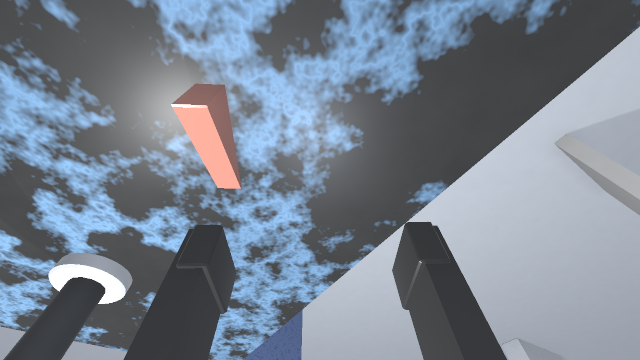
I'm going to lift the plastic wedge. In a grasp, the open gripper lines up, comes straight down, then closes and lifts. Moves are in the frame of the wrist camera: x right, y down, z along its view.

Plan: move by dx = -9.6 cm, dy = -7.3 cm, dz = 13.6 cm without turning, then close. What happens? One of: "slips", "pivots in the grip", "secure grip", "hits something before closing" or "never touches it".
secure grip

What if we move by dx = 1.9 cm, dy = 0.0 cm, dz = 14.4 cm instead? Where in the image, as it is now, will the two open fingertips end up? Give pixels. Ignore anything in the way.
[307, 207] and [370, 206]

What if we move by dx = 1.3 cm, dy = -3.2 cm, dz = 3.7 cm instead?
[285, 163] and [402, 162]

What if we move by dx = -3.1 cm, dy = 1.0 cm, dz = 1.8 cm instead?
[168, 263] and [307, 261]

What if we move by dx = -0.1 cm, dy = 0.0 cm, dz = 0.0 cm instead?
[228, 251] and [395, 248]
